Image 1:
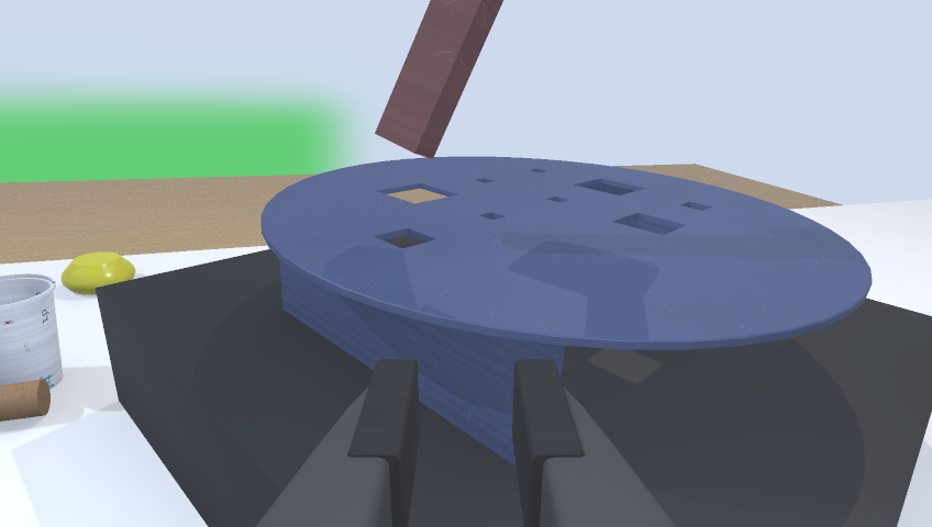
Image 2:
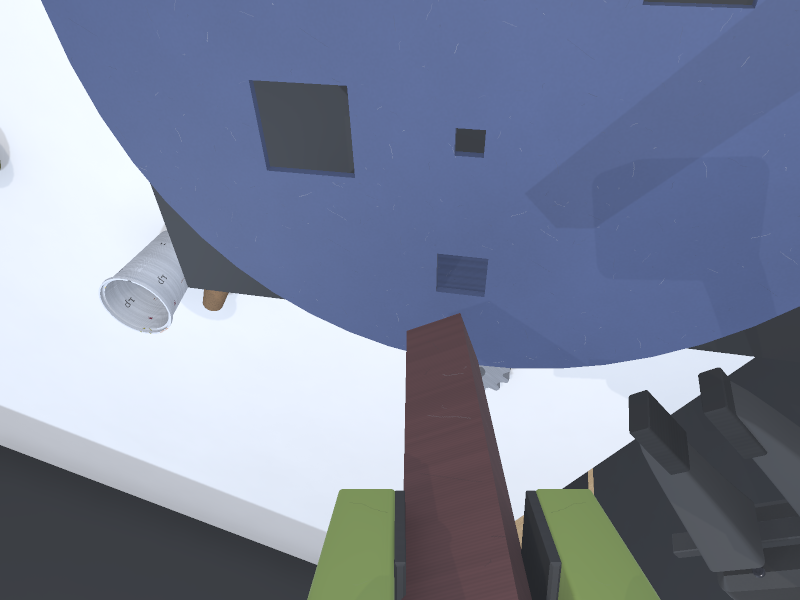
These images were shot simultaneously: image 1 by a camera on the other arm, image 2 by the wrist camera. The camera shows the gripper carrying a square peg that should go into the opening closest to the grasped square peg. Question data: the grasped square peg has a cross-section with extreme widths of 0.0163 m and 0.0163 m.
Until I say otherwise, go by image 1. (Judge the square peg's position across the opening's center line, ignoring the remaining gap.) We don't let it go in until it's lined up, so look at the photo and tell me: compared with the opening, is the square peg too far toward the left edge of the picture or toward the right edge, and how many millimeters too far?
Toward the left edge, 1 mm

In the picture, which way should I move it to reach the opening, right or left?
right

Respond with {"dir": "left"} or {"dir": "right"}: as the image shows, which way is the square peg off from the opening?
{"dir": "left"}

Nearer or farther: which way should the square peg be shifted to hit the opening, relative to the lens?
Nearer

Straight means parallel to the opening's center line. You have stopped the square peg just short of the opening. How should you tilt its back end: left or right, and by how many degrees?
Left, 23°

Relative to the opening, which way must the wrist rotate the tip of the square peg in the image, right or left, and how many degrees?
Right, 23 degrees

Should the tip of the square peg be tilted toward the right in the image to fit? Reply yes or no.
yes

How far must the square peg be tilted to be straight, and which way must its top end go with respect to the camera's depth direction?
6 degrees, top end toward the camera

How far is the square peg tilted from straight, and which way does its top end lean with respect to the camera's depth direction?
6 degrees, top end away from the camera

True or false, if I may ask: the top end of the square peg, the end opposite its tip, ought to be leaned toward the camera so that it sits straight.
True
